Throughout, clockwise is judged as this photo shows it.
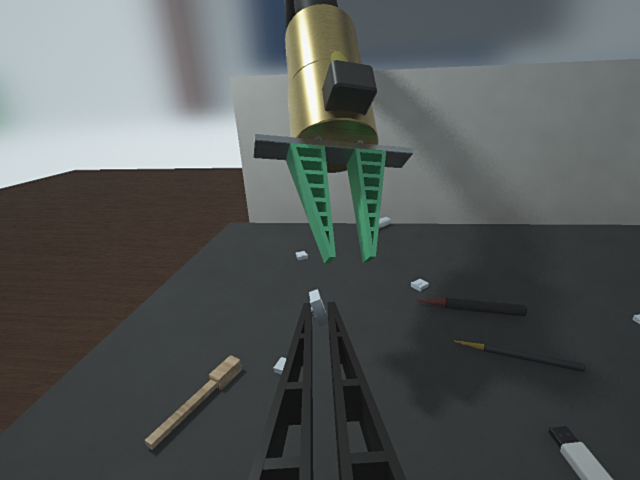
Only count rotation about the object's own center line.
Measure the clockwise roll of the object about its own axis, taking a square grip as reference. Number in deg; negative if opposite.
-17
